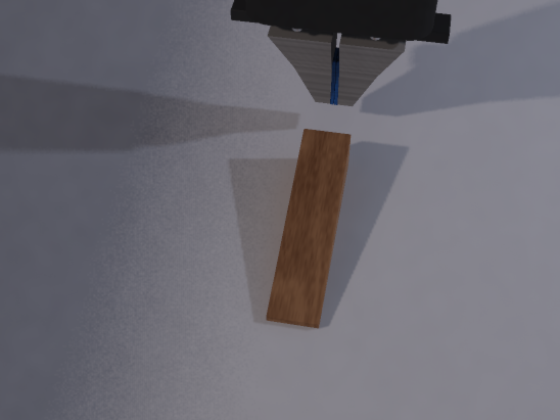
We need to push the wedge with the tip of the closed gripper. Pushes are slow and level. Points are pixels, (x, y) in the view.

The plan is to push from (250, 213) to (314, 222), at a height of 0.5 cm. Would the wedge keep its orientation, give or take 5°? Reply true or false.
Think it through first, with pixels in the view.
In the view, it goes mostly right.
The center of mass is at (314, 206).
The push's line passes below the center of mass.
Pushing right, below the center of mass, turns it counterclockwise.
Answer: false
